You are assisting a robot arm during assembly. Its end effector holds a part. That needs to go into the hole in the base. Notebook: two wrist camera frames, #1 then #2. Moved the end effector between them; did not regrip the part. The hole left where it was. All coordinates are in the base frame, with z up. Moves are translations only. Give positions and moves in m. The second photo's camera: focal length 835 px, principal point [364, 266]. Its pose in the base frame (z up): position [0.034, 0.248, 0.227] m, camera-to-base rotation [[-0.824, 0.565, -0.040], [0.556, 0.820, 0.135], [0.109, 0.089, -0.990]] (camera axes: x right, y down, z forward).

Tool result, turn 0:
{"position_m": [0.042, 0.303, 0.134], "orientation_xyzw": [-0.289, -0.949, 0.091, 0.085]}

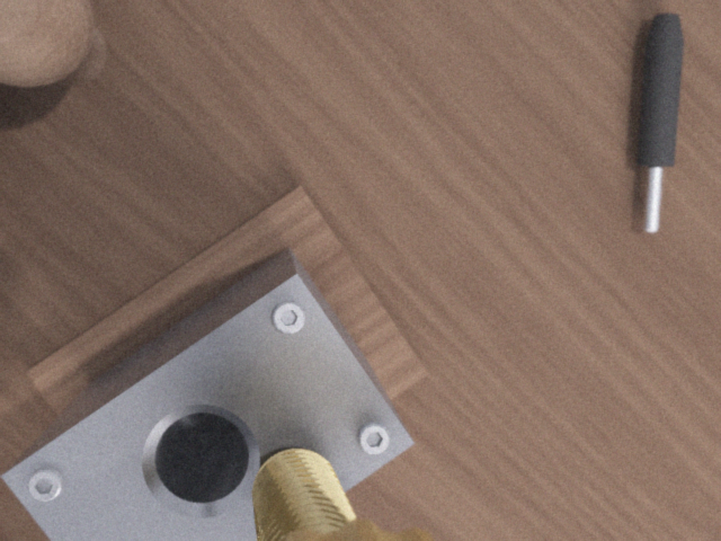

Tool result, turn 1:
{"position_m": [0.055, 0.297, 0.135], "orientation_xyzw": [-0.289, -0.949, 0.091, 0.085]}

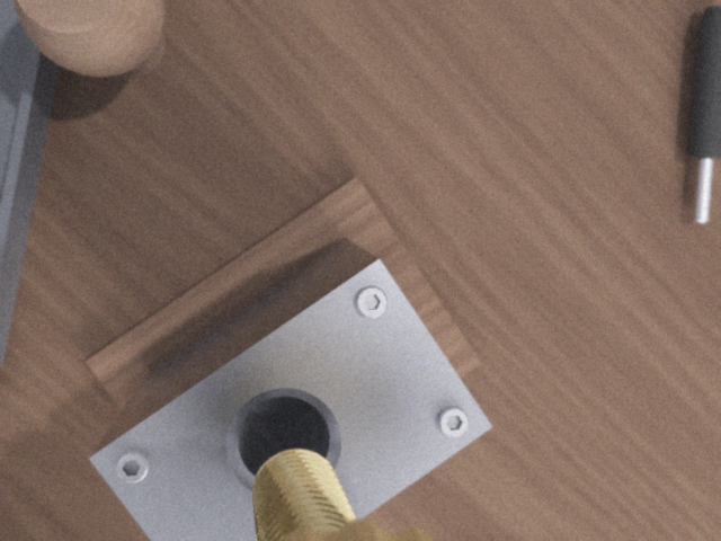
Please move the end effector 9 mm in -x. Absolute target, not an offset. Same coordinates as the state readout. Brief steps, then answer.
Now at [0.055, 0.297, 0.135]
Move by [-0.009, 0.000, 0.000]
x: 0.055 - 0.009 = 0.046
y: 0.297 + 0.000 = 0.297
z: 0.135 + 0.000 = 0.135
So: [0.046, 0.297, 0.135]
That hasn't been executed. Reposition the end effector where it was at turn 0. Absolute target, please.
[0.042, 0.303, 0.134]
